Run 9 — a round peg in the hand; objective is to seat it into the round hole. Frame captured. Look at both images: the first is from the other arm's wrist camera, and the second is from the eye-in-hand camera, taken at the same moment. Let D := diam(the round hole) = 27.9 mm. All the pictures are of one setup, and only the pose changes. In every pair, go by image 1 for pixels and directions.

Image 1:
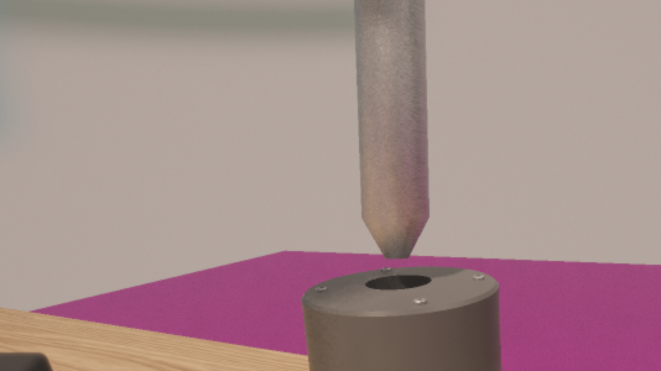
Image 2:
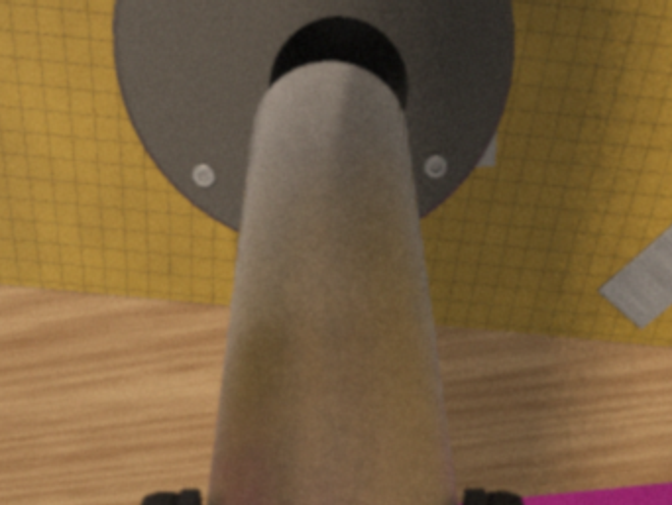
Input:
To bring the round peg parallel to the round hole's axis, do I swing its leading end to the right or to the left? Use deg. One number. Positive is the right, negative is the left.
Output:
3

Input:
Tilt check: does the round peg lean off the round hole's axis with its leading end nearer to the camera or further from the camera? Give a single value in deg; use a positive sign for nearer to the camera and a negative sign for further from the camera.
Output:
5

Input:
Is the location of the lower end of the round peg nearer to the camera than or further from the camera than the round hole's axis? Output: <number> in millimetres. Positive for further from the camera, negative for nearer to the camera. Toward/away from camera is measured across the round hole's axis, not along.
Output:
-2.2
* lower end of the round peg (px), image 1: [396, 258]
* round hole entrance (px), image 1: [398, 281]

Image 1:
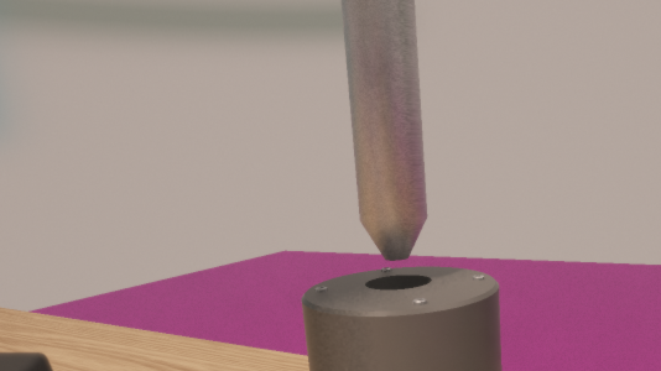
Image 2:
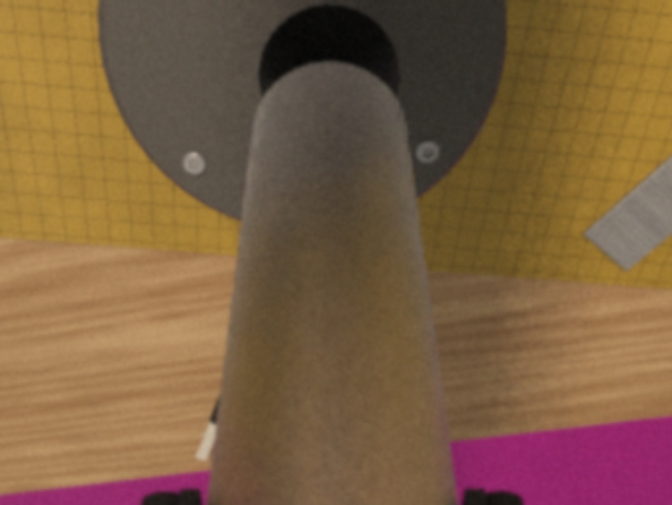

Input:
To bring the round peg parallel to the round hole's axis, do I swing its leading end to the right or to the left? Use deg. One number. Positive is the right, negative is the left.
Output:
0

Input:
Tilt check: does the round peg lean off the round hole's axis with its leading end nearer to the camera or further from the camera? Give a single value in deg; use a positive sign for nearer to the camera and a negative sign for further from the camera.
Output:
0

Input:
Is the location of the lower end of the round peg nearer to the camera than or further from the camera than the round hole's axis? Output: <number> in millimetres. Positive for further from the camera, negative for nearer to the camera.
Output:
0.0
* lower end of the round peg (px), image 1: [396, 258]
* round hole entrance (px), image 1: [398, 281]

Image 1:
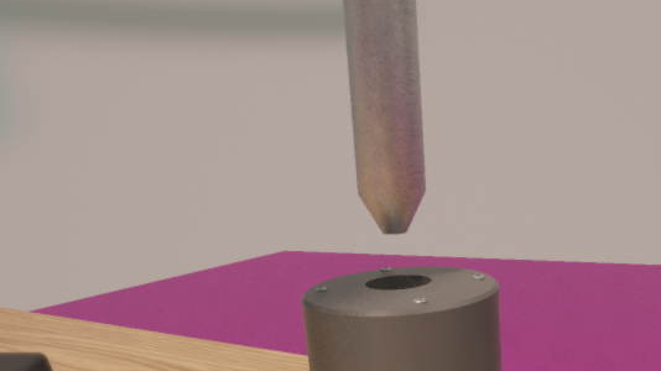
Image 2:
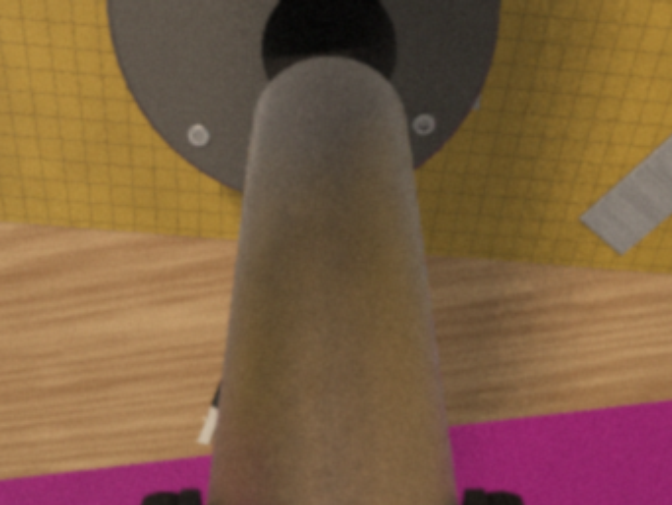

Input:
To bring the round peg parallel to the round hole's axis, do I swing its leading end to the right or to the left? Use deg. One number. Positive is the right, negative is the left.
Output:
0

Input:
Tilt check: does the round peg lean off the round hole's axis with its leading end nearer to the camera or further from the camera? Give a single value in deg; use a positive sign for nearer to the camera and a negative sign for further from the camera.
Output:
0

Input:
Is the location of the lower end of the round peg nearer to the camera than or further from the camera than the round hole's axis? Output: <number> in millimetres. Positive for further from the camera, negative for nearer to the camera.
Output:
-0.1
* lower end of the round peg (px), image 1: [394, 232]
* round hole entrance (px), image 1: [398, 281]
